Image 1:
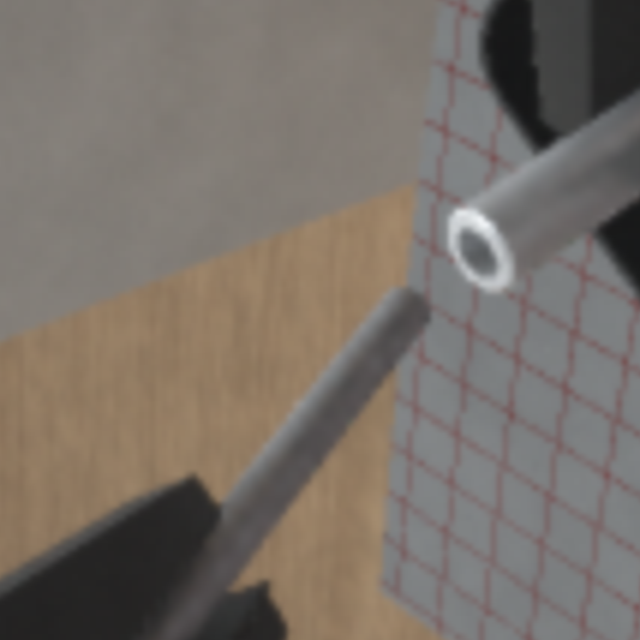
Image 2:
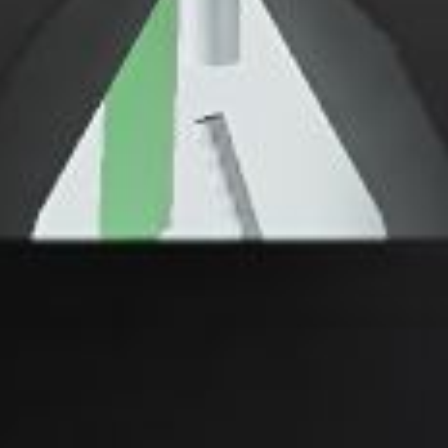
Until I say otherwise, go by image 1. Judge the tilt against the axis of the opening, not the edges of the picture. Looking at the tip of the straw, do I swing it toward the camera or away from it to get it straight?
Toward
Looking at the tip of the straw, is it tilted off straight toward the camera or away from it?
Away
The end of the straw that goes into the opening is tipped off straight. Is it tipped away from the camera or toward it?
away
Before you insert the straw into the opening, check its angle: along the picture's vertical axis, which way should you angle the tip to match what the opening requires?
Down
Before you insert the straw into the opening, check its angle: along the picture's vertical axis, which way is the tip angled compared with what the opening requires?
Up
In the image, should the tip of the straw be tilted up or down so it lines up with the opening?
down
